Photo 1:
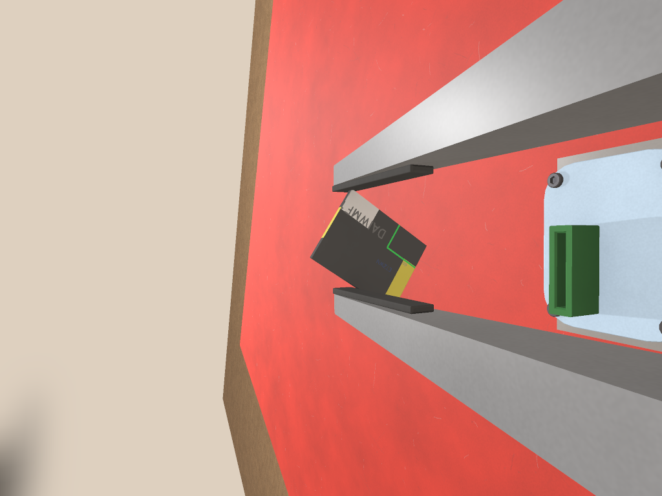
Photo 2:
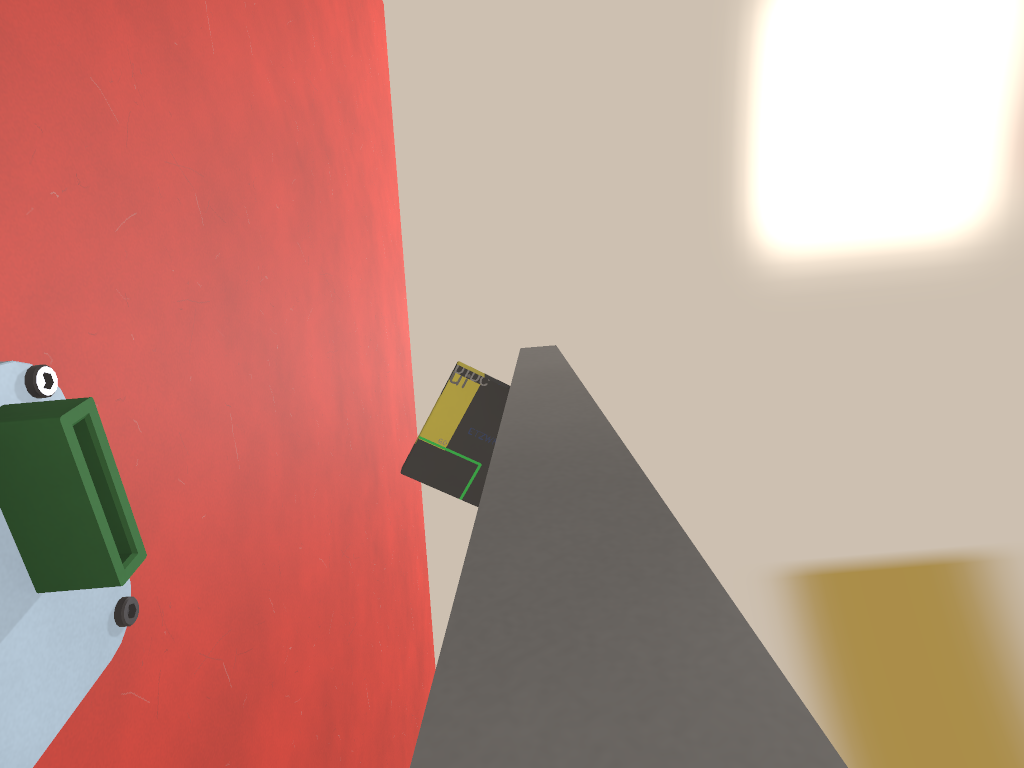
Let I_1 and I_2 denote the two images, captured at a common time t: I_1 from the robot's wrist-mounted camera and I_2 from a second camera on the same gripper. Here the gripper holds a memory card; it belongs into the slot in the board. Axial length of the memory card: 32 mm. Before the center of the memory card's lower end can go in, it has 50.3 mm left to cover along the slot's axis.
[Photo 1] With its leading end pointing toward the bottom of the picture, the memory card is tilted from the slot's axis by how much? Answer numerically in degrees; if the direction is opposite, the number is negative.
+33
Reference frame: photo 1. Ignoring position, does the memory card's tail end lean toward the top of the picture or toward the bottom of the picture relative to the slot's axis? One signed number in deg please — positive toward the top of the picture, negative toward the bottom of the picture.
+33
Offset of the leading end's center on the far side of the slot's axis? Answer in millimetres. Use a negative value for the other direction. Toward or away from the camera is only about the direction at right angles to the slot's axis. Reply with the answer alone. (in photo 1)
+16
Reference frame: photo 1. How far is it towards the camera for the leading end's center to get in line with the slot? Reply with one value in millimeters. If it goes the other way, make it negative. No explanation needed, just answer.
+16
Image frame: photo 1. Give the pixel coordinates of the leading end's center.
[408, 277]
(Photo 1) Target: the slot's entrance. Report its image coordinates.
[560, 270]
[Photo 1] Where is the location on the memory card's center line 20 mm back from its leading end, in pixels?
[361, 244]
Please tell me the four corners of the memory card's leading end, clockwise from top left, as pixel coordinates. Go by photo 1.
[423, 245], [427, 246], [393, 311], [389, 310]
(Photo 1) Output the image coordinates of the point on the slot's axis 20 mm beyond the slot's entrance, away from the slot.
[516, 272]
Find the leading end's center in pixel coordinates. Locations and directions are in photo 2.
[428, 418]
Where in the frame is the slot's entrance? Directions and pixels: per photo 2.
[107, 493]
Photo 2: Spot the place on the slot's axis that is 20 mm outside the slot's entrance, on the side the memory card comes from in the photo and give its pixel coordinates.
[231, 482]
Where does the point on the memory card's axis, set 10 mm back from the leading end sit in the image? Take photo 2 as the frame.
[477, 440]
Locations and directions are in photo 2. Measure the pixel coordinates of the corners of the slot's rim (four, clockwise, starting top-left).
[75, 426], [88, 417], [135, 552], [125, 564]
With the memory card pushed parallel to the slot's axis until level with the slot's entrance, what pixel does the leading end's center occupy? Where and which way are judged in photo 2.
[152, 442]
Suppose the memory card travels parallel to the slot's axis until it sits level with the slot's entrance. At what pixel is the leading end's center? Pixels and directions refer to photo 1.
[522, 271]
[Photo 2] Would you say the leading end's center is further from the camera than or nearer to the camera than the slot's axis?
further
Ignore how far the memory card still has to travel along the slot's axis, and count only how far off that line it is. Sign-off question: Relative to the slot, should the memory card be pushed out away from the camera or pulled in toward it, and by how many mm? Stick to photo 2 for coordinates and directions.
In toward the camera, 13 mm
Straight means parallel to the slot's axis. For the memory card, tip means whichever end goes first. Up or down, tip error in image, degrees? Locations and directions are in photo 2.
Up 29°
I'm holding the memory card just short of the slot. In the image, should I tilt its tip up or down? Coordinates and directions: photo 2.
Down
